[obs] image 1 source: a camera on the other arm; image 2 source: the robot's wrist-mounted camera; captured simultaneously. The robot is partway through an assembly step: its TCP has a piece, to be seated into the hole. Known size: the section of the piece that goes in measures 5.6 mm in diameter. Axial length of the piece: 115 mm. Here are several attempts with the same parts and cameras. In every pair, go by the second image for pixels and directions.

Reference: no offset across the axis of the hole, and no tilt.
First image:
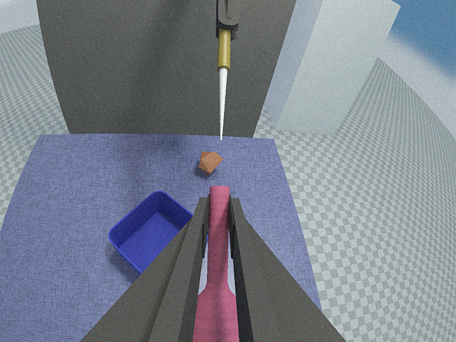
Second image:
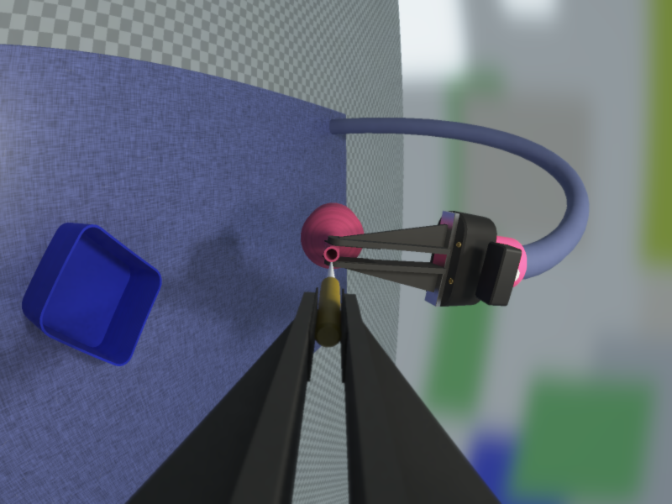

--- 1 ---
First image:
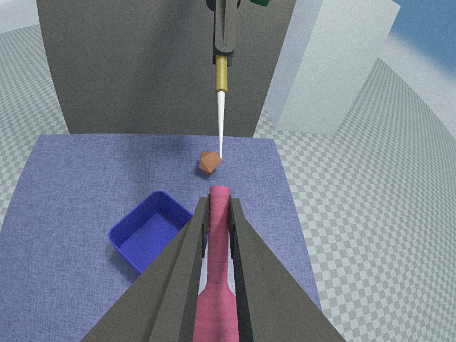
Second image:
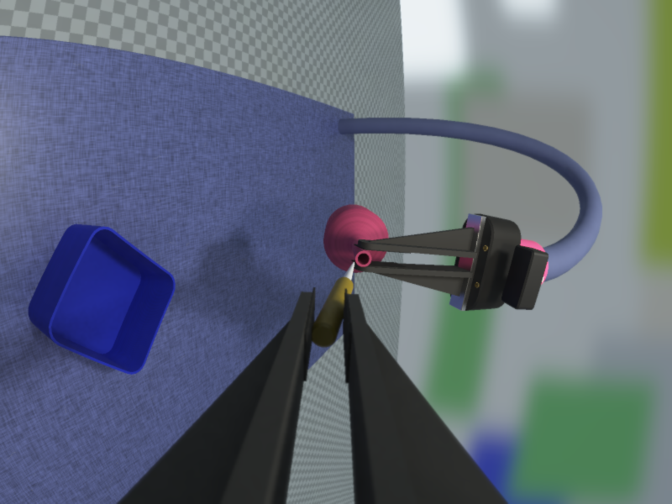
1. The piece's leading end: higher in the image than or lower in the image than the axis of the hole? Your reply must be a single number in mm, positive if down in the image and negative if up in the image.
-1

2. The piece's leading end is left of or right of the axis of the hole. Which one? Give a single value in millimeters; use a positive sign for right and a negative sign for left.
-8
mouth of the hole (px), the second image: [363, 258]

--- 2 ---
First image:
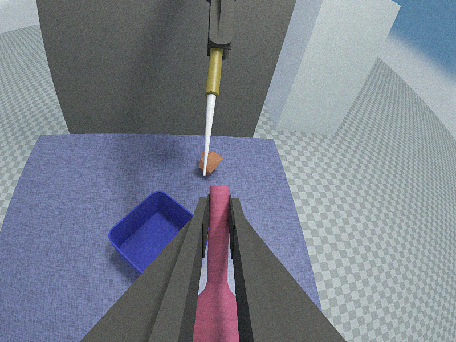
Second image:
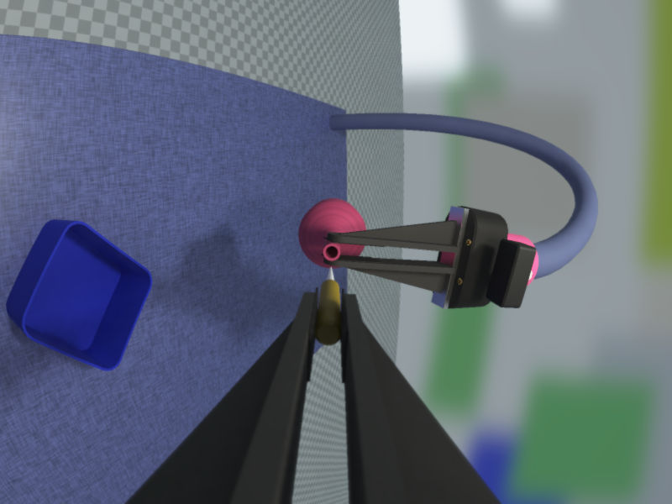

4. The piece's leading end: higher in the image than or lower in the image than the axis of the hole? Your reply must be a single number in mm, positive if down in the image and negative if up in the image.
9

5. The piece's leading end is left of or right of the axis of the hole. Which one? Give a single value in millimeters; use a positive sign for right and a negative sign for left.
-1
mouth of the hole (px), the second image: [331, 252]
